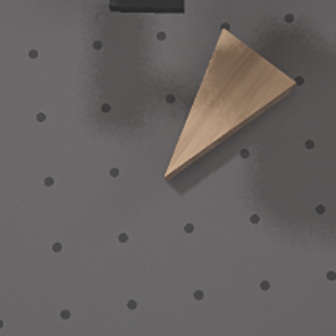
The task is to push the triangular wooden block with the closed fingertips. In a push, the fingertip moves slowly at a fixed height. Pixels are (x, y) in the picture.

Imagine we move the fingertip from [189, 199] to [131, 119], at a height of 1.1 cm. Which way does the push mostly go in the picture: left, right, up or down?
up

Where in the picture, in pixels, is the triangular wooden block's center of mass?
[226, 100]

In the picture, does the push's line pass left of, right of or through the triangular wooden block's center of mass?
Left of it

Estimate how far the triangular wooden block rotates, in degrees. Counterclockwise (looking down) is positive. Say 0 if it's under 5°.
-43
